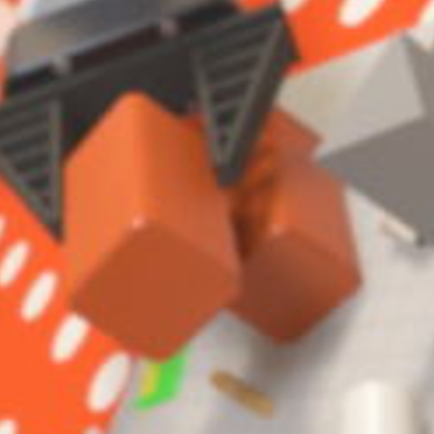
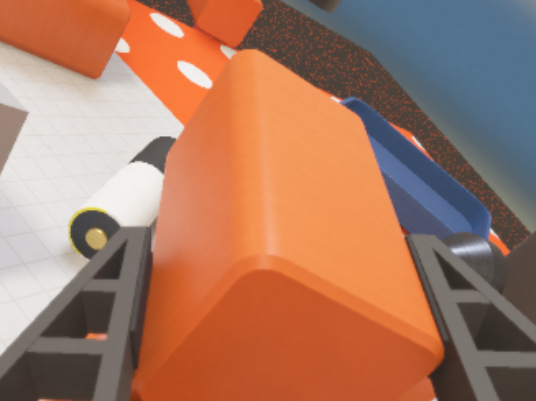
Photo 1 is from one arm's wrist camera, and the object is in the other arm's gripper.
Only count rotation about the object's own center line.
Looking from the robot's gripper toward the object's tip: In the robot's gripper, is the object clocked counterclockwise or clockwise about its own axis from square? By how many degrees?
clockwise, 31 degrees
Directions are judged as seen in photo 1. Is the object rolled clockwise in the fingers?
no
